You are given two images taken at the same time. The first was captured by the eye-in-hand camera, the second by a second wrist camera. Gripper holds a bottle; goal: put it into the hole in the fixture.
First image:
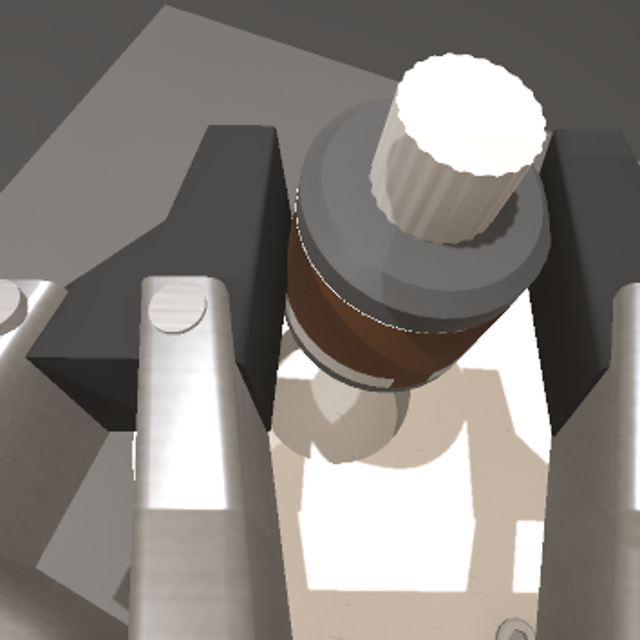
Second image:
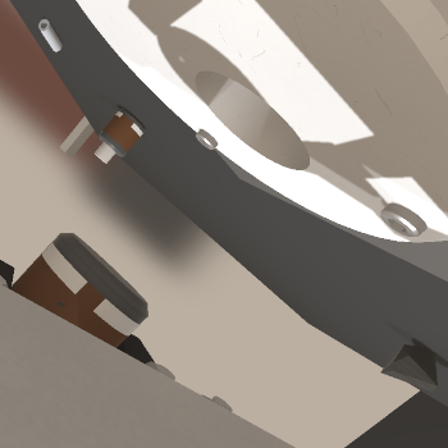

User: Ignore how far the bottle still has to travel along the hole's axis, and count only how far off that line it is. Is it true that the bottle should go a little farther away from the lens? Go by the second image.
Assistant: Yes
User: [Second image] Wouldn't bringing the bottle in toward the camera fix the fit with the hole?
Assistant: No
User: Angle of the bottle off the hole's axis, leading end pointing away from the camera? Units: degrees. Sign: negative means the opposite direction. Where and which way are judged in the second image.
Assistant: +4.6
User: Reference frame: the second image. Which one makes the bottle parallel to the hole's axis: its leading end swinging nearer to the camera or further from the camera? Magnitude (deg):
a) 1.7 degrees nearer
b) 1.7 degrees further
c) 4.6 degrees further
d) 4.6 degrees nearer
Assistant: d
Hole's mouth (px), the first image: (335, 384)
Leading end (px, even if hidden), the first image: (377, 299)
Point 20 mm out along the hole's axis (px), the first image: (348, 343)
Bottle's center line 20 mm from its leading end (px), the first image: (411, 231)
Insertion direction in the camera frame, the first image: [-0.16, 0.58, 0.80]
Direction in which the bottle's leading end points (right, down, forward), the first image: [-0.20, 0.52, 0.83]
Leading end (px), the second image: (110, 267)
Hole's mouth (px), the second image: (249, 122)
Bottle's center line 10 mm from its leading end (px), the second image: (80, 298)
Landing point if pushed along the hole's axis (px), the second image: (250, 117)
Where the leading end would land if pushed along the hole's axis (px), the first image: (343, 398)
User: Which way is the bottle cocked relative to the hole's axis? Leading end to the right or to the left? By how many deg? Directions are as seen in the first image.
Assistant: Left, 3.3 degrees
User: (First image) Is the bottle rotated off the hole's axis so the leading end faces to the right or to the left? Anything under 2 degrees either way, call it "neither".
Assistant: Left
